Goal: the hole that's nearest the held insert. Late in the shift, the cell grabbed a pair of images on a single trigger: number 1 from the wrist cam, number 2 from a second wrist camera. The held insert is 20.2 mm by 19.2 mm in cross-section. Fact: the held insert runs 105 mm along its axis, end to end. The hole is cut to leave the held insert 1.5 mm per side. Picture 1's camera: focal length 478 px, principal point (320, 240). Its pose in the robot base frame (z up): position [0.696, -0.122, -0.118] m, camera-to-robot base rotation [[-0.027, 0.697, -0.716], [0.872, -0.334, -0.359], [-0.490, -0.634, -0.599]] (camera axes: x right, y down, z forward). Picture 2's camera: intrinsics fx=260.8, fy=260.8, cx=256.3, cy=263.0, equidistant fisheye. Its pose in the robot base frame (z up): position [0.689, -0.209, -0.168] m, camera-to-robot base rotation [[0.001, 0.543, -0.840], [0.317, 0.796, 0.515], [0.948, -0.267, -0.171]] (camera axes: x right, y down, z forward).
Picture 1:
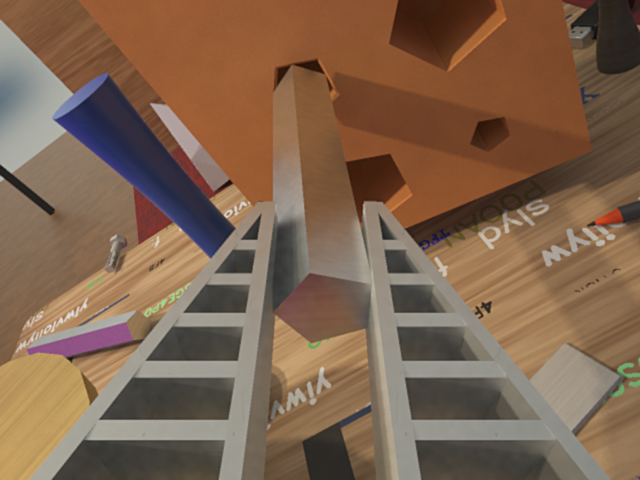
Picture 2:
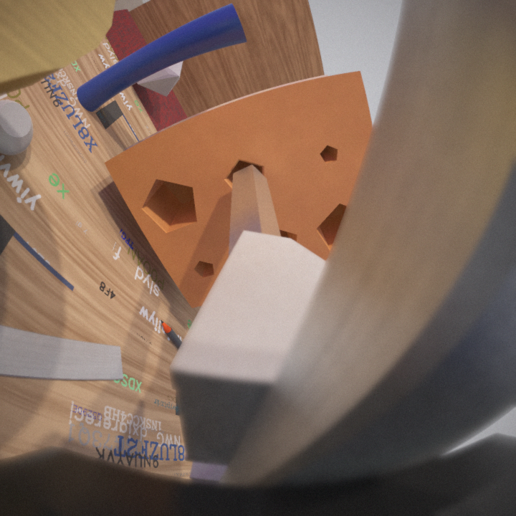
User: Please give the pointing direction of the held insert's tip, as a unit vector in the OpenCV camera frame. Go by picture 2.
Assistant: [-0.06, -0.63, 0.77]

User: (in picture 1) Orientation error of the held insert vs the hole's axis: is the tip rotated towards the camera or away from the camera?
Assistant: Away

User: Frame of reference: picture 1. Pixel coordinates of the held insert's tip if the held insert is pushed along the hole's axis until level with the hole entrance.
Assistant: (302, 86)

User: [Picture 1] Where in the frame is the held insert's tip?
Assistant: (302, 92)

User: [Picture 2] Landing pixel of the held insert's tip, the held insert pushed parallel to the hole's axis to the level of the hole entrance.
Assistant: (249, 178)

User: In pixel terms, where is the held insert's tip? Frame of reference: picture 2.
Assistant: (248, 180)

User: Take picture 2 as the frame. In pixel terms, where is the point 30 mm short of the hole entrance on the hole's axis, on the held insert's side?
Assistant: (245, 196)

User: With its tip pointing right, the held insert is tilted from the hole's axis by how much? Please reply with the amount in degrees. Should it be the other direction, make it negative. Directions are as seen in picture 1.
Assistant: -3

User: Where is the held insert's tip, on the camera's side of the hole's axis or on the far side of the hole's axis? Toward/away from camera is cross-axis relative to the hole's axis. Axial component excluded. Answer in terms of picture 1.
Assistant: Camera's side

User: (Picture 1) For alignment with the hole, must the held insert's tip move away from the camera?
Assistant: Yes

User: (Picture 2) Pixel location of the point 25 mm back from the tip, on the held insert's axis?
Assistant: (250, 198)

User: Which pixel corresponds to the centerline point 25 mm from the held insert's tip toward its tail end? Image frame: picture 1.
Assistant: (305, 123)

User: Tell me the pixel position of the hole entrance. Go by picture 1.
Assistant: (303, 91)

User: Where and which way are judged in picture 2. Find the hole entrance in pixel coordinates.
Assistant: (246, 178)

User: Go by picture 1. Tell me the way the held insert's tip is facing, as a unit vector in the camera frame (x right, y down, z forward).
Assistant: [-0.08, -0.64, 0.77]

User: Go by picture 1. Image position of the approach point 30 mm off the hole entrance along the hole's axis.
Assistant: (303, 131)

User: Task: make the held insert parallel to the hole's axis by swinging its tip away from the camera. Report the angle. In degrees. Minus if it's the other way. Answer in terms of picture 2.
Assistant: 3

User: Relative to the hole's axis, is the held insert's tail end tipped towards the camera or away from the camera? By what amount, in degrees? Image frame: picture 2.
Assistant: Away, 3 deg
